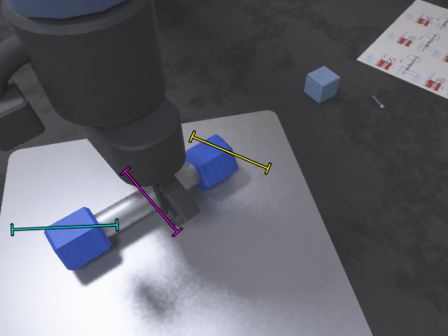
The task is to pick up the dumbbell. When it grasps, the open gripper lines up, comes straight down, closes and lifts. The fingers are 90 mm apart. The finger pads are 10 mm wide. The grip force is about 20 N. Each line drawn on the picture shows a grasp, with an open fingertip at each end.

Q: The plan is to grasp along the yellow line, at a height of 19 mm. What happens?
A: It slips out as the fingers close.
